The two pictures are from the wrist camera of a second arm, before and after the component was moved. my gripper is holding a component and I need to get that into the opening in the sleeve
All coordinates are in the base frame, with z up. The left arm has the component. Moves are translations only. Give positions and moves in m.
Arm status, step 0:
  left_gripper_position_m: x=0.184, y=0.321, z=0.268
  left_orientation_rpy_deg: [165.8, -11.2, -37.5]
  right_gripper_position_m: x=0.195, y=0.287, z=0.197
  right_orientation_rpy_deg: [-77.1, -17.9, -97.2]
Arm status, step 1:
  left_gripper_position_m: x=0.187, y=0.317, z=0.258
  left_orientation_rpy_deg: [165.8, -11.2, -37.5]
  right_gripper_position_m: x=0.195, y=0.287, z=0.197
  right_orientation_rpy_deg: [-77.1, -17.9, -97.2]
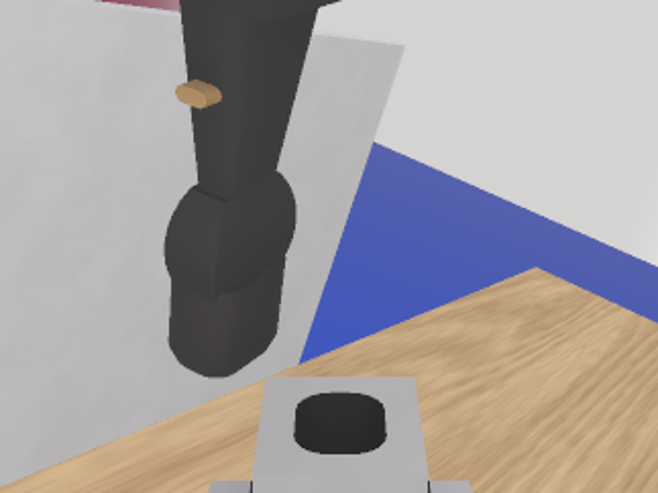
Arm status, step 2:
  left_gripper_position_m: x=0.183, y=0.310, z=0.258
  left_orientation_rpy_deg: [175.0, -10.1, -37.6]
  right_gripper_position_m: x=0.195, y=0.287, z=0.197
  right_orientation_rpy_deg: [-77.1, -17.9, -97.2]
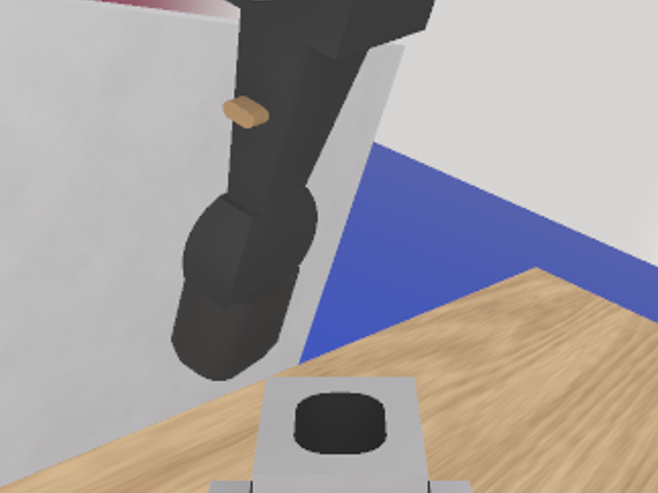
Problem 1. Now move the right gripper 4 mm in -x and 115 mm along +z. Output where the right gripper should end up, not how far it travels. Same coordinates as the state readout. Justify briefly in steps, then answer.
Now at x=0.195, y=0.287, z=0.197
Move by x=-0.004, y=0.000, z=0.115
x: 0.195 - 0.004 = 0.191
y: 0.287 + 0.000 = 0.287
z: 0.197 + 0.115 = 0.312
=> x=0.191, y=0.287, z=0.312
